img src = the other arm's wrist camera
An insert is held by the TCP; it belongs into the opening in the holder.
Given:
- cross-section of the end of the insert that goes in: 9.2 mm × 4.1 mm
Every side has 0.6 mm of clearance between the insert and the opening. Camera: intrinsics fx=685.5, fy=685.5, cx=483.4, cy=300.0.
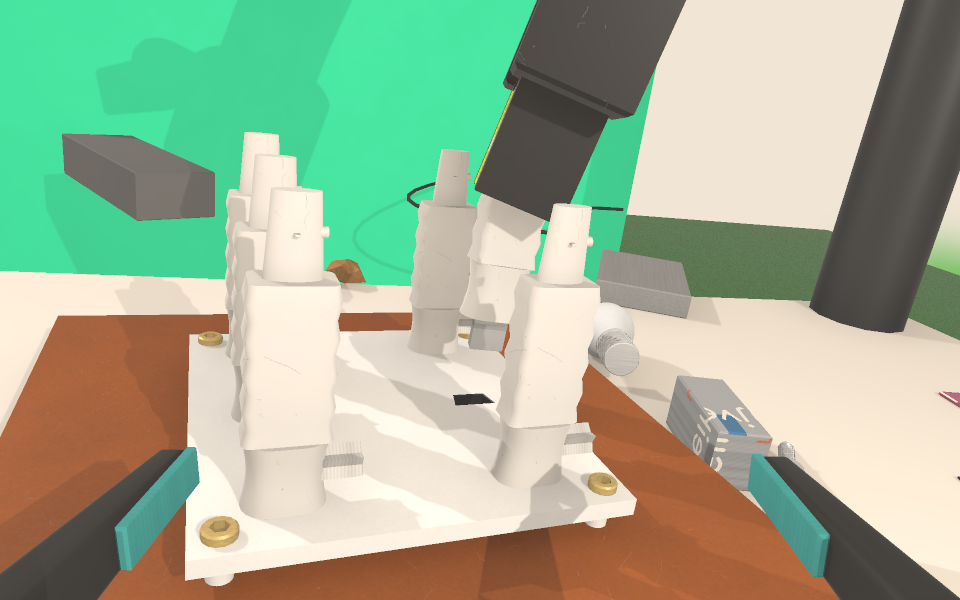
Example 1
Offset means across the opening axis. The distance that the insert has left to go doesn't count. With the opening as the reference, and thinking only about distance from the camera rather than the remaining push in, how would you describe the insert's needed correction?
Closer to the camera
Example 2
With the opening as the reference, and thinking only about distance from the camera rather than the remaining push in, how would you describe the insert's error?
Further from the camera than the target
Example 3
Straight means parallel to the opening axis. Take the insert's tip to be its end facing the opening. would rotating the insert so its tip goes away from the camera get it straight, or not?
yes
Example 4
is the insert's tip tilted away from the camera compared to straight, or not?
no
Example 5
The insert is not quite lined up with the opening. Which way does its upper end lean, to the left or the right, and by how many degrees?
To the right, 4°
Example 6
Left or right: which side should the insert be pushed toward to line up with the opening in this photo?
left
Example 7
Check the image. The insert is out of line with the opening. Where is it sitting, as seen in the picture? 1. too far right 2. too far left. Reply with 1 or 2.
1
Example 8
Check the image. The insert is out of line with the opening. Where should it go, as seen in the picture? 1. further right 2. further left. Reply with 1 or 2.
2
